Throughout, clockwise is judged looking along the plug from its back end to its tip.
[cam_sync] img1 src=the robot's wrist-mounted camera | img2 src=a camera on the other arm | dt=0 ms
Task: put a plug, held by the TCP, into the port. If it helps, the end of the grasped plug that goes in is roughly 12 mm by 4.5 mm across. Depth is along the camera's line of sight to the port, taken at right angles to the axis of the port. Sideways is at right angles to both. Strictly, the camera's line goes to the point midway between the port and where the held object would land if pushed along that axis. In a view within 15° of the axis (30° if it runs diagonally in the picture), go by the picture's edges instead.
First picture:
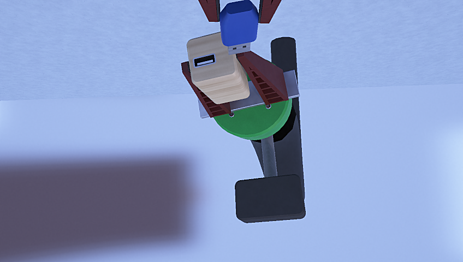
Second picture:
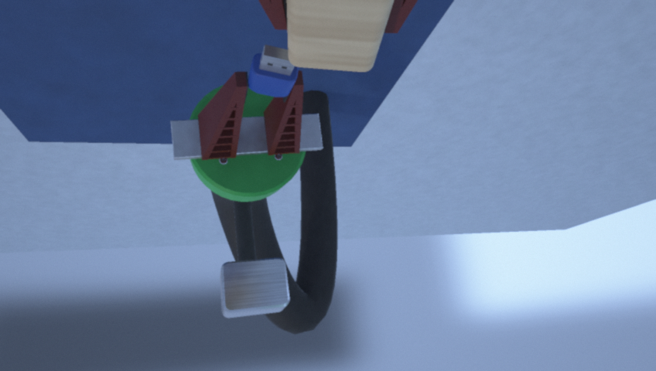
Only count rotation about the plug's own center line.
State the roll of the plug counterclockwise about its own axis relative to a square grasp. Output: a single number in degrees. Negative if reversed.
14
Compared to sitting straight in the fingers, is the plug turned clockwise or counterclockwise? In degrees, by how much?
14 degrees counterclockwise
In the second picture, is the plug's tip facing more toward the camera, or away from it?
Toward
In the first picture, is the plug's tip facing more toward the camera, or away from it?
Away
